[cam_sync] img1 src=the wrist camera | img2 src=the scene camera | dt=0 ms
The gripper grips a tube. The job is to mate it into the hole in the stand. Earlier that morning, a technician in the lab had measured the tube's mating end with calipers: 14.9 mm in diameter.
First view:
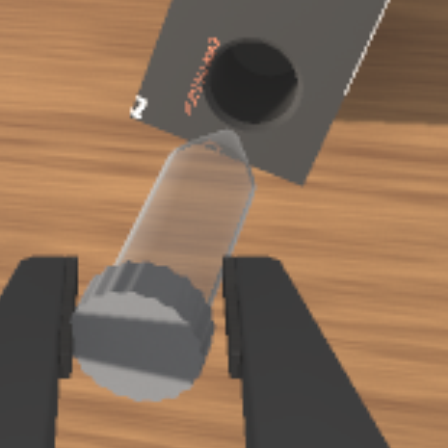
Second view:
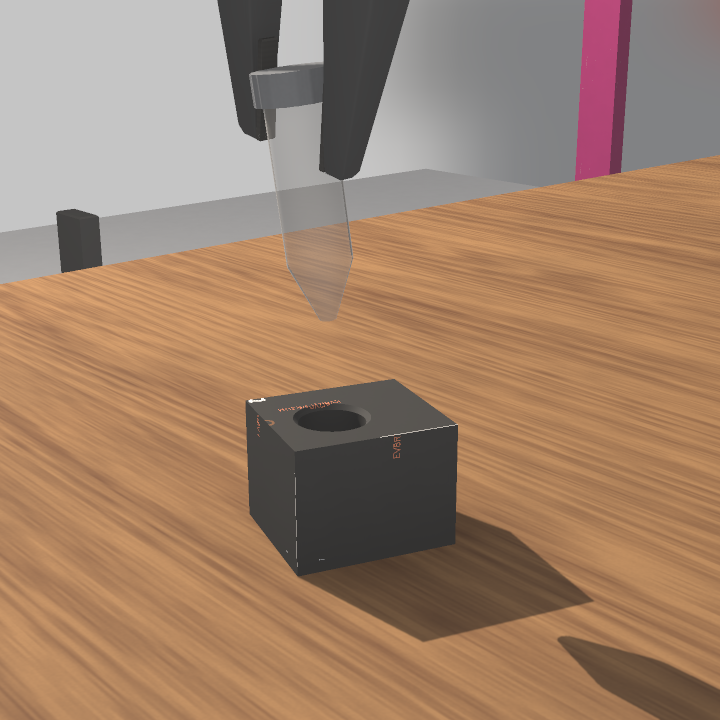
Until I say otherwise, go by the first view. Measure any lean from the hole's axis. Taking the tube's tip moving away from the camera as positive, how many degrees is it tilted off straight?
-7°
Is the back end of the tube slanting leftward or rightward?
It slants leftward.
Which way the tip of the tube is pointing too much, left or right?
It points too much to the right.
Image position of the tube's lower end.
[227, 139]
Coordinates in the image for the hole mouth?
[252, 85]
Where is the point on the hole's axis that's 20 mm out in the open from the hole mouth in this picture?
[236, 131]
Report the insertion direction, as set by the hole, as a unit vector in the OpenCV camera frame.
[0.20, -0.50, 0.84]
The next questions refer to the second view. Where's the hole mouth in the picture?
[332, 417]
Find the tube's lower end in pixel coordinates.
[328, 319]
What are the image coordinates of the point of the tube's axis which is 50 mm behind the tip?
[296, 94]
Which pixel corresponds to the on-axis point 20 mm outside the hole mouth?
[331, 334]
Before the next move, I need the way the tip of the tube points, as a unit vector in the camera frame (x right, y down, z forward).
[0.13, 0.94, 0.33]
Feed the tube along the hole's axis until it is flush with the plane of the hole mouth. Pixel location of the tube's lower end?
[329, 416]
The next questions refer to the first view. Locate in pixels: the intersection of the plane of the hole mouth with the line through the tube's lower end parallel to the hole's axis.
[246, 85]
